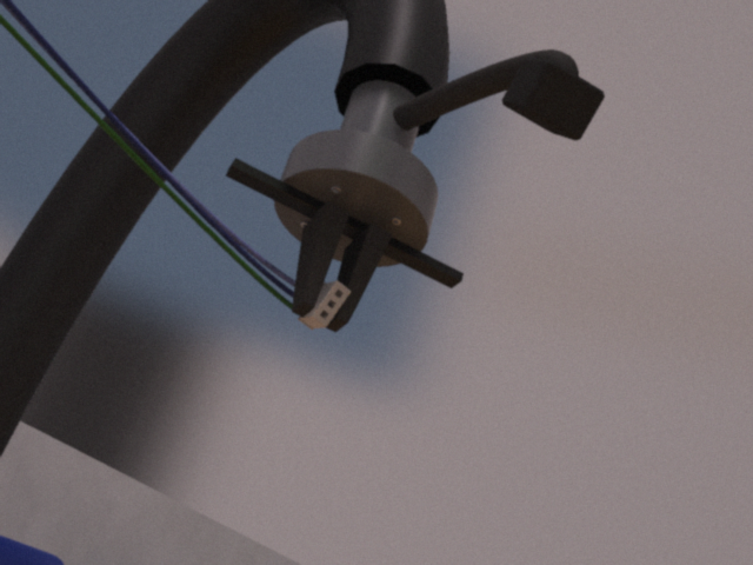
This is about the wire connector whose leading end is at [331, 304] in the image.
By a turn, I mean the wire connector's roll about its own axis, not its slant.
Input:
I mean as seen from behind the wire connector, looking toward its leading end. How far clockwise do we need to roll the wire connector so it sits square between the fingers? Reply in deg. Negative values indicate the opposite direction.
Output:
12

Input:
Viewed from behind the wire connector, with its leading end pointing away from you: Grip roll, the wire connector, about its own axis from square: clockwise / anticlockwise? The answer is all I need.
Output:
Anticlockwise

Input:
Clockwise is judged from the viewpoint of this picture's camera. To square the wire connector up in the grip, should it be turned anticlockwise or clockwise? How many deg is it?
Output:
Anticlockwise, 12°

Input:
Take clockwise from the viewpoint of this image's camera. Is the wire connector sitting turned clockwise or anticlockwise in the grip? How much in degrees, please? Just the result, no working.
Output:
Clockwise, 12°
